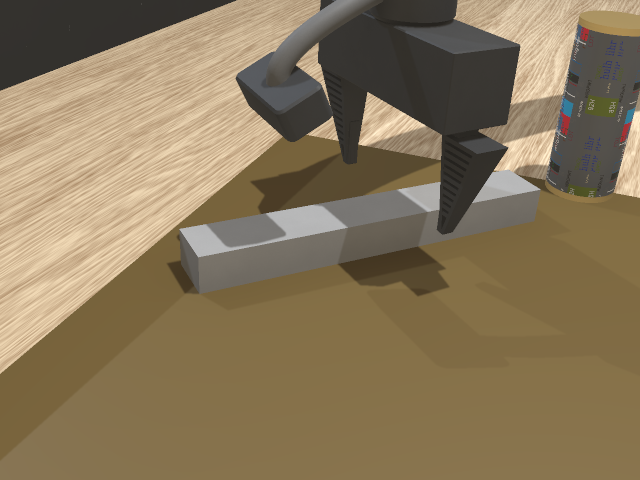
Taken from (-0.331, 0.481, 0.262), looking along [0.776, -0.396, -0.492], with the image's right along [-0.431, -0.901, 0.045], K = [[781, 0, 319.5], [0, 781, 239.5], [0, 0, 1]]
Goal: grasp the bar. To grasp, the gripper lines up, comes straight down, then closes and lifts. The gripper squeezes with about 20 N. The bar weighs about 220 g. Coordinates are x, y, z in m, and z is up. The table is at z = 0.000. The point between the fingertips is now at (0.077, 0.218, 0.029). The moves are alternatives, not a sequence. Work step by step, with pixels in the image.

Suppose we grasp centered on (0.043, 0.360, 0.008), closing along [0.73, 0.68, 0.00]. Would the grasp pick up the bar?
Open fingertips: (133, 265) and (296, 307)
Their height above the table: 0.008 m
Way in: clear.
The fingers overlap it by 0.018 m from their tips.
They only catch its edge, so the first finger pushes it aside.
Answer: No.

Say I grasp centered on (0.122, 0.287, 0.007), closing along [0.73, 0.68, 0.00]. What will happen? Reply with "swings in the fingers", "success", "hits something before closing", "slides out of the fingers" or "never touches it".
Open fingertips: (206, 194) and (346, 225)
Their height above the table: 0.007 m
Way in: a finger hits the bar at (352, 200).
Answer: hits something before closing

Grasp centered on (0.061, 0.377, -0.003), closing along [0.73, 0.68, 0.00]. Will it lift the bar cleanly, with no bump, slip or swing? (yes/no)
Open fingertips: (101, 271) and (258, 313)
Their height above the table: -0.003 m
Way in: a finger hits the table at (103, 265).
Answer: no

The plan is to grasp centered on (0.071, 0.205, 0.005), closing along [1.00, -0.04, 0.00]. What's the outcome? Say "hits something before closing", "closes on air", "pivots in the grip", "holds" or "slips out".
Open fingertips: (375, 191) and (451, 262)
Their height above the table: 0.005 m
Way in: clear.
The fingers overlap it by 0.020 m from their tips.
Width at the pads: 0.037 m
Once gripped, the pads press on it head-on.
Weight: about 220 g
Center of mass: (371, 224), 0.033 m horizontally from the middle of where it's gripped
The pads can hold that.
Answer: holds

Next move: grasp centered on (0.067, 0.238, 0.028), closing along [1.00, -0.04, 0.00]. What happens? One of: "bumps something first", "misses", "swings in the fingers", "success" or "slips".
Open fingertips: (341, 172) and (415, 243)
Their height above the table: 0.028 m
Way in: clear.
Between the pads: nothing. They close 0.003 m short of it.
Answer: misses
